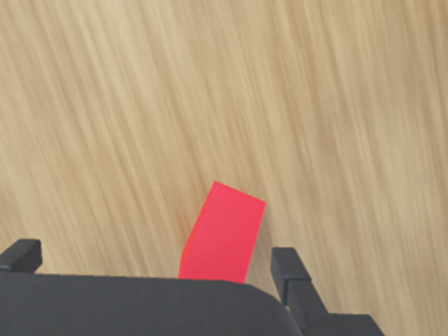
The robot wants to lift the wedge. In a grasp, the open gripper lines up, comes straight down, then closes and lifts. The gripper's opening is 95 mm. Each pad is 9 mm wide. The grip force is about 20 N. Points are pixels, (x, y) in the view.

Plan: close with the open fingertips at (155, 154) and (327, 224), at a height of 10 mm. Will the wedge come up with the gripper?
No.
